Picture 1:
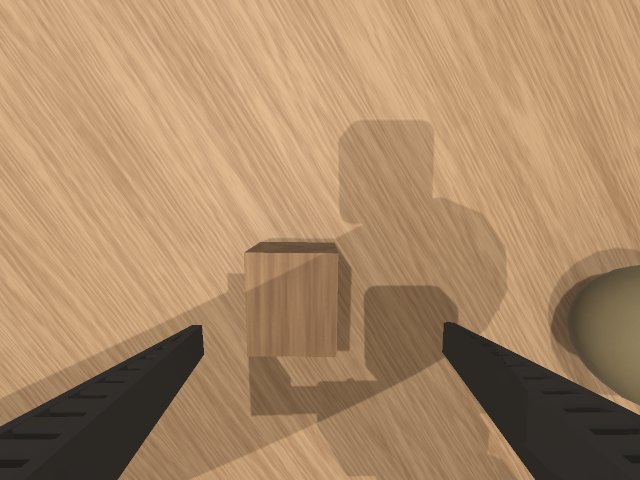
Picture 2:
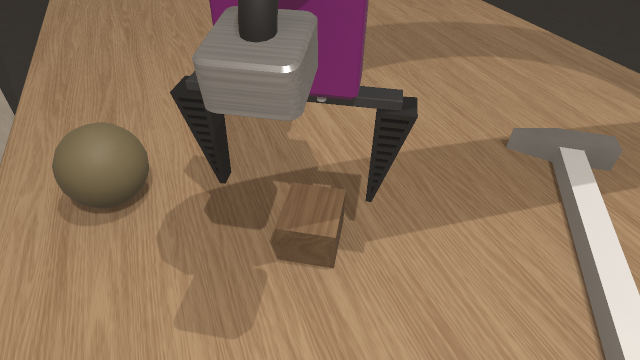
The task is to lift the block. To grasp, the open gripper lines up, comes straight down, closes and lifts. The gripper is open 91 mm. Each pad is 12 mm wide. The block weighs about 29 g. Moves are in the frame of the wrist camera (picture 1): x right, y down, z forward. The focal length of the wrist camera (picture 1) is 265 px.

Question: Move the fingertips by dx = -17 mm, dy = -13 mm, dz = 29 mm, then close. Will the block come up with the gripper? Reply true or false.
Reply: true
